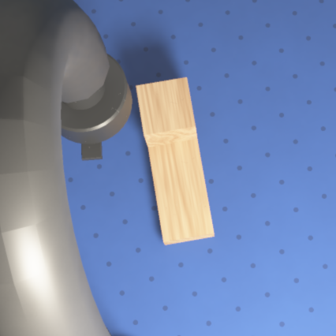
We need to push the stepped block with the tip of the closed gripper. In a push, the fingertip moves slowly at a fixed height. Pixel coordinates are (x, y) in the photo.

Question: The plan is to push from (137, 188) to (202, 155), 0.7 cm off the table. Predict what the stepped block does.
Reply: It slides, and turns counterclockwise by about 40° (seen from above).
